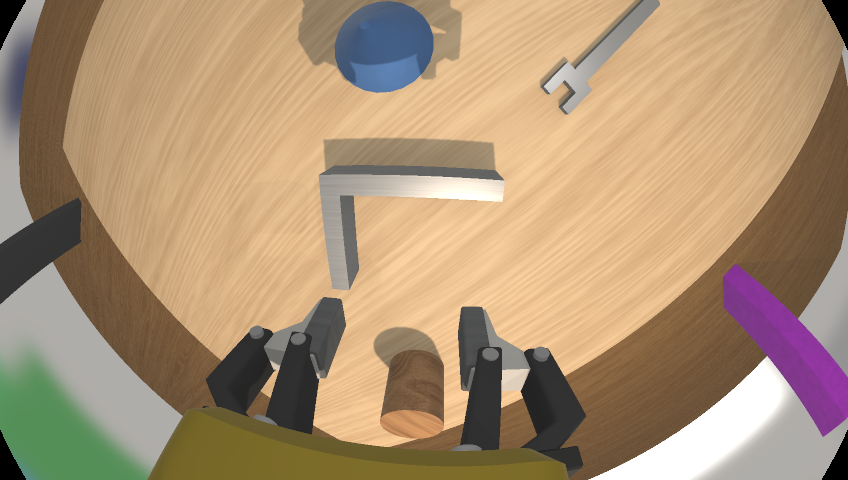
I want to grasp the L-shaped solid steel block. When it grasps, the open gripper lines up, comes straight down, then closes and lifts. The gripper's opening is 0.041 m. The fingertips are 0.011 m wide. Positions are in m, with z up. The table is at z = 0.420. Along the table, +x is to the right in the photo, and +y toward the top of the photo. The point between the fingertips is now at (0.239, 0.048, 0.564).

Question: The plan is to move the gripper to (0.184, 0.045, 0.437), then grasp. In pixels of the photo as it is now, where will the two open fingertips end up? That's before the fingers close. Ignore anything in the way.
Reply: (325, 206) and (375, 208)

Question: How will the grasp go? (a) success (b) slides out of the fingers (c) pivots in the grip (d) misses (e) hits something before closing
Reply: a
